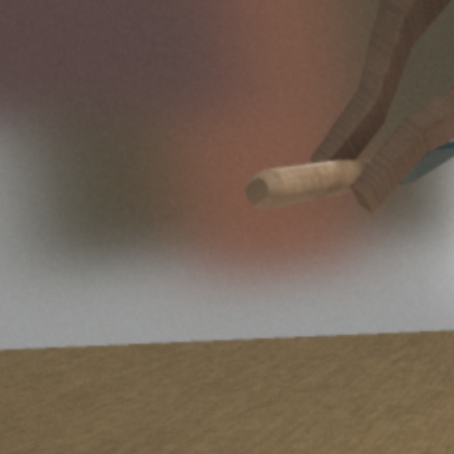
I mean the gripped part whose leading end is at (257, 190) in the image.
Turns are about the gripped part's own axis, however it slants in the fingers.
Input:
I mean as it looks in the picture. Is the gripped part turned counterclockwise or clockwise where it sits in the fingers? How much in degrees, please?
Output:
clockwise, 29 deg

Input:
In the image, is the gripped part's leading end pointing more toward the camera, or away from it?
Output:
toward
